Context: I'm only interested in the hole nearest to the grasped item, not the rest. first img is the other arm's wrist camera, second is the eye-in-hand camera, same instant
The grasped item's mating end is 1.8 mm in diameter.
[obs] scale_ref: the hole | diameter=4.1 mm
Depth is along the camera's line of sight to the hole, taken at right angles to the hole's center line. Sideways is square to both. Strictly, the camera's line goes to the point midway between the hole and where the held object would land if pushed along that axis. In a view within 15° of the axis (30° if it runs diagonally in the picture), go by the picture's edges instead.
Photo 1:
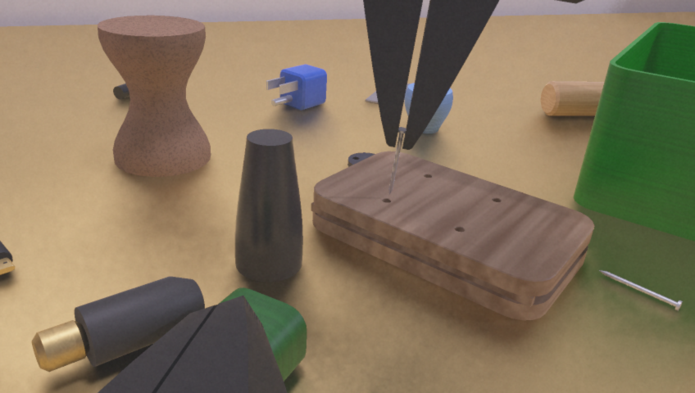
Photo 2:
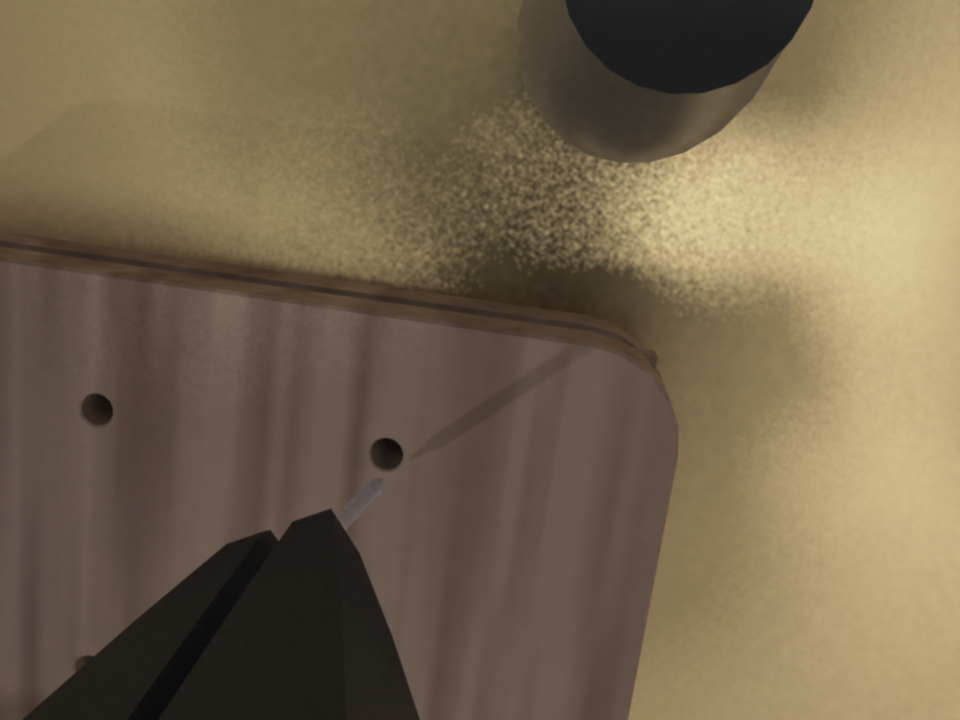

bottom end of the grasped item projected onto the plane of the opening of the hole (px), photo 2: [386, 473]
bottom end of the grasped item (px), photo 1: [389, 194]
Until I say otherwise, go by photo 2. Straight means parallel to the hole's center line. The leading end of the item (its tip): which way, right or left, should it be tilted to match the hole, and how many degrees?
Left, 6°
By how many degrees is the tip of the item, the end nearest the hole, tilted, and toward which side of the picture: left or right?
6° to the right
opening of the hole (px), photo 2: [386, 454]
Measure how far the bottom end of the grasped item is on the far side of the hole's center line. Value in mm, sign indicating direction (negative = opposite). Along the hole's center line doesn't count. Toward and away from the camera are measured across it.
2.1
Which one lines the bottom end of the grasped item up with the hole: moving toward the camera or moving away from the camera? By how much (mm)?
2.1 mm toward
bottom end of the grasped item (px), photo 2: [382, 479]
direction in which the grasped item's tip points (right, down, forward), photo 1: [-0.13, 0.84, 0.53]
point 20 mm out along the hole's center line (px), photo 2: [347, 520]
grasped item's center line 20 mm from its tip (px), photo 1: [397, 155]
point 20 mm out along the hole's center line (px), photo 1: [391, 159]
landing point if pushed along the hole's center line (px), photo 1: [389, 198]
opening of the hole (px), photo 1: [386, 200]
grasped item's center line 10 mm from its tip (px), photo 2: [355, 507]
